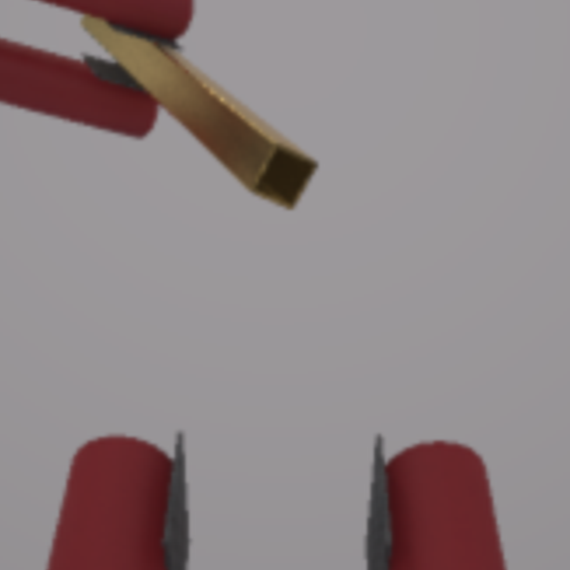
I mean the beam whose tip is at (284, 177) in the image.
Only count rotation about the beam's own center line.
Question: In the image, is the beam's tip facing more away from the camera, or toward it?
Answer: Toward

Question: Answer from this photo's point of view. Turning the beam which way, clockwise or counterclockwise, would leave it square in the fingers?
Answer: Counterclockwise
